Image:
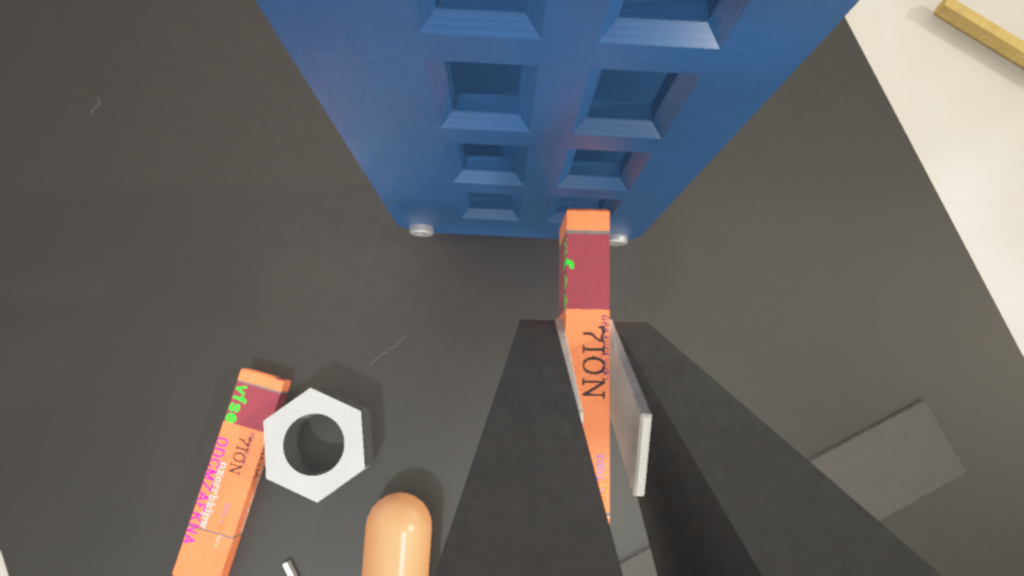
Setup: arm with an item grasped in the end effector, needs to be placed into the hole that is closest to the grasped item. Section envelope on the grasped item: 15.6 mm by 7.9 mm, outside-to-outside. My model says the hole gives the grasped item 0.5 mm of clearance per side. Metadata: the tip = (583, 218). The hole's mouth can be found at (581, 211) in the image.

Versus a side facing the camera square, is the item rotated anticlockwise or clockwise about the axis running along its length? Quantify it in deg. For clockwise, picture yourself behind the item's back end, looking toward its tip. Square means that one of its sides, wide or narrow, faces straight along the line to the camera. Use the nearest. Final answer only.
7° clockwise
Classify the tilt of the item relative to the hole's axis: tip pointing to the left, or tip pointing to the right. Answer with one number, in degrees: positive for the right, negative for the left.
-1
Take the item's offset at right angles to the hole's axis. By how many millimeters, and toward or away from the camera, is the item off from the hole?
2 mm toward the camera.
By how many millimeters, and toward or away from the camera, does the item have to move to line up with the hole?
2 mm away from the camera.
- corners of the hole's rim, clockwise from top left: (563, 199), (610, 202), (598, 222), (556, 220)
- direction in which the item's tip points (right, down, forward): [0.02, -0.99, 0.14]
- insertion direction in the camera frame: [0.05, -0.99, 0.14]
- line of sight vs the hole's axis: 75°
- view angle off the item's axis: 76°
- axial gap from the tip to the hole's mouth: 2 mm
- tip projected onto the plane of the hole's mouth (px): (583, 209)
